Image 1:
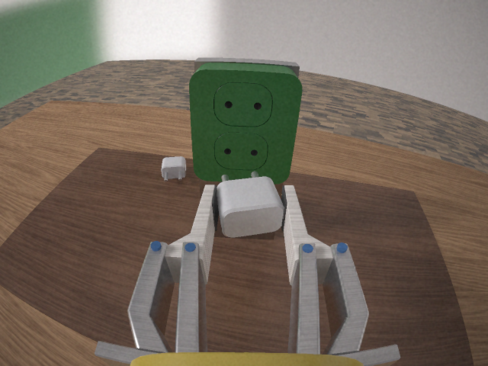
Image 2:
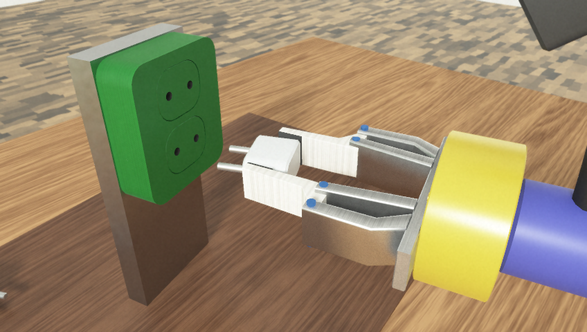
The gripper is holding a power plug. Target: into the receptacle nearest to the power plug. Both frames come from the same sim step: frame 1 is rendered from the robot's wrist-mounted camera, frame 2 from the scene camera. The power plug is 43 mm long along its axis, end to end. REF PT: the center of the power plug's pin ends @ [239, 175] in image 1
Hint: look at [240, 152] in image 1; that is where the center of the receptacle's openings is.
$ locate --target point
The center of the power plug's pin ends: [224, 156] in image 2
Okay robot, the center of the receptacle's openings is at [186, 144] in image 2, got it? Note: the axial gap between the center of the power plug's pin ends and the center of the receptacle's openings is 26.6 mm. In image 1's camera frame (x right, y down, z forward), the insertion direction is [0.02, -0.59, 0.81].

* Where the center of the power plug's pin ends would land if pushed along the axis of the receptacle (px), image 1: [240, 154]
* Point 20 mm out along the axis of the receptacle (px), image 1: [239, 167]
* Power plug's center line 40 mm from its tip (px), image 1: [252, 218]
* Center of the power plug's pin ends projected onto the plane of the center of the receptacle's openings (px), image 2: [187, 147]
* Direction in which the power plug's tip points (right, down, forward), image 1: [-0.18, -0.59, 0.79]
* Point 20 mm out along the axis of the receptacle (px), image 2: [214, 151]

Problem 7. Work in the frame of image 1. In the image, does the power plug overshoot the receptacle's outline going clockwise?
No.
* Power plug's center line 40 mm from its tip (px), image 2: [289, 165]

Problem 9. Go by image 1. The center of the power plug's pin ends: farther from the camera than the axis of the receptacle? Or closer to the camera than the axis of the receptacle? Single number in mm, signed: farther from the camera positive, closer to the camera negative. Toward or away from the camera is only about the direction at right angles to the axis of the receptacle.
+2

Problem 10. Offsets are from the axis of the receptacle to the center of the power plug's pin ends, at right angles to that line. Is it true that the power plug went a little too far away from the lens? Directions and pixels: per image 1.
Yes
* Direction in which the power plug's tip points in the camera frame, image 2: [-0.97, -0.13, 0.21]

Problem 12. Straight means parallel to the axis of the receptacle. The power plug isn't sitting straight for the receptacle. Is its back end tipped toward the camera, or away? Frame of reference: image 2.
Away

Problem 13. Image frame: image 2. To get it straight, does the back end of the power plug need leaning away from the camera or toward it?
Toward the camera
